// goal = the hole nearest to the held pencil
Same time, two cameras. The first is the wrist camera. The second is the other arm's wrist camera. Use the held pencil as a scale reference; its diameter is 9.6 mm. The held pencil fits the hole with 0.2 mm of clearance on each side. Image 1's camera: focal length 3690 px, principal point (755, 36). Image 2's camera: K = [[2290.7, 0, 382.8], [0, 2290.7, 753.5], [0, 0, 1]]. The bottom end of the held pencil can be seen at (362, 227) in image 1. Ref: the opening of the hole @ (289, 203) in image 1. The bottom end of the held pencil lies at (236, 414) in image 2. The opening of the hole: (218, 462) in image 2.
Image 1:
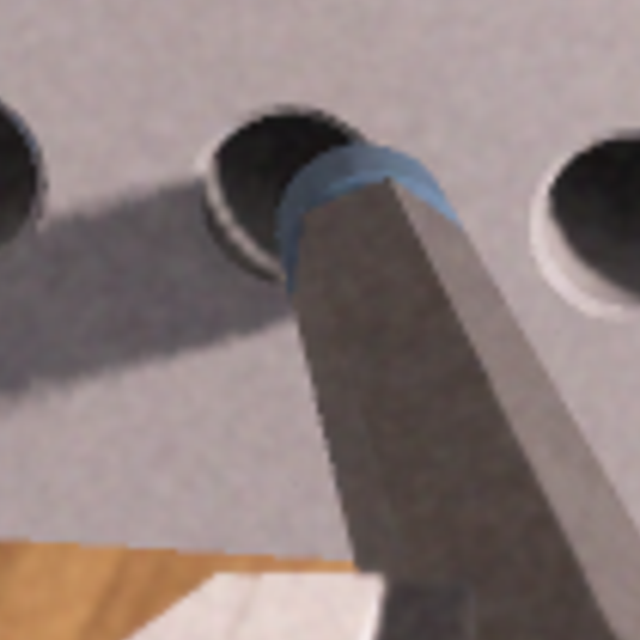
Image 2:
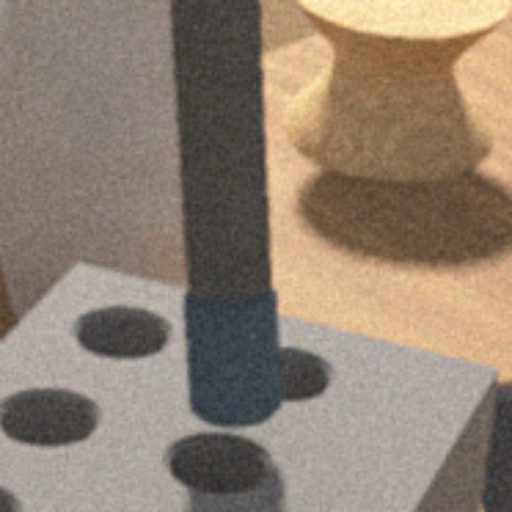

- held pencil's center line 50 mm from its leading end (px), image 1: (433, 404)
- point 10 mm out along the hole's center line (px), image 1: (268, 256)
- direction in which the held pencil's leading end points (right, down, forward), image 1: [-0.16, -0.10, 0.98]
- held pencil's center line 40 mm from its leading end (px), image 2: (215, 20)
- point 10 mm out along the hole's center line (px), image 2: (221, 378)
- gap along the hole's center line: 3.3 mm
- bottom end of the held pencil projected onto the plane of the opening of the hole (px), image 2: (235, 441)
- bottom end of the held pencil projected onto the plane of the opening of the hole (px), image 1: (367, 210)
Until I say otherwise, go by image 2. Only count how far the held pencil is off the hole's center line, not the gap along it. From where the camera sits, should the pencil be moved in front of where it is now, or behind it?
in front
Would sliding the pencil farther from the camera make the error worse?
Yes
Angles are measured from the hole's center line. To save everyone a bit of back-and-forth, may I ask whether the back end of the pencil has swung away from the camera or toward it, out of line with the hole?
Away
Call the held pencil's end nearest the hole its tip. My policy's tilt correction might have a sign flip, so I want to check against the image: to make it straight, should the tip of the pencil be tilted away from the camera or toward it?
The tip should be tilted away from the camera.
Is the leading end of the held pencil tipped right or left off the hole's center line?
right
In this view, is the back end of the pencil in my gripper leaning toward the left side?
Yes
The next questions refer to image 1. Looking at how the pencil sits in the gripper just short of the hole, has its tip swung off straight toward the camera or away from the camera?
Its tip has swung 10.7° away from the camera.
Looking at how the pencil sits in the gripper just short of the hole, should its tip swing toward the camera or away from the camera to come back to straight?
Its tip should swing 10.7° toward the camera.
